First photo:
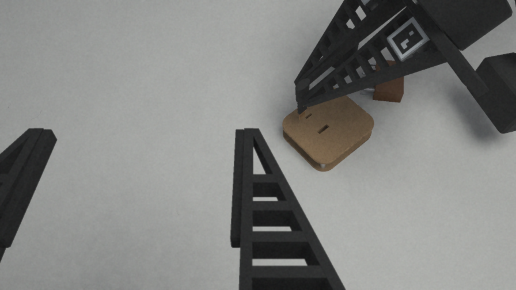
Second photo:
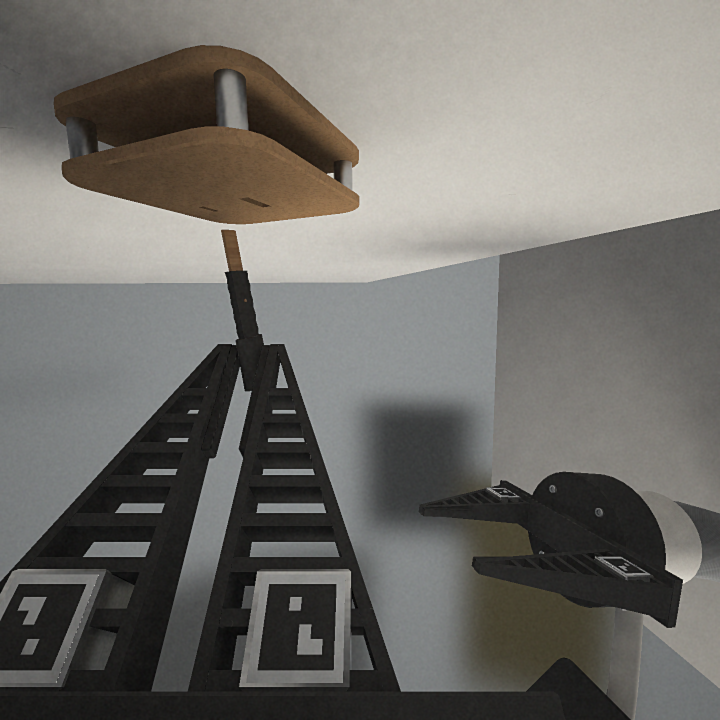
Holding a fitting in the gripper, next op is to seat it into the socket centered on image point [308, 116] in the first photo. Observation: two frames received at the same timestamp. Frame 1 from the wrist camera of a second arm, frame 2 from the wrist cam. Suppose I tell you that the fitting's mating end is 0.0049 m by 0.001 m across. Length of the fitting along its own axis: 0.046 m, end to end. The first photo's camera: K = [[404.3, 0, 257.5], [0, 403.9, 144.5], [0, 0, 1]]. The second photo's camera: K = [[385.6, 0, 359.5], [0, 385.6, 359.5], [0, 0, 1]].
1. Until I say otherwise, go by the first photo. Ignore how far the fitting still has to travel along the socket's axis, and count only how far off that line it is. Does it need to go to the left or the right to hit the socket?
right
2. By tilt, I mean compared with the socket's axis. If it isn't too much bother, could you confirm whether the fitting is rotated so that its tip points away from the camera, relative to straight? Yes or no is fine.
Yes
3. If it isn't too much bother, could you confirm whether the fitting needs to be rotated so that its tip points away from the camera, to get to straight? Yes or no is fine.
No
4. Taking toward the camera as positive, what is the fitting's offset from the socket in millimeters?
4.8 mm
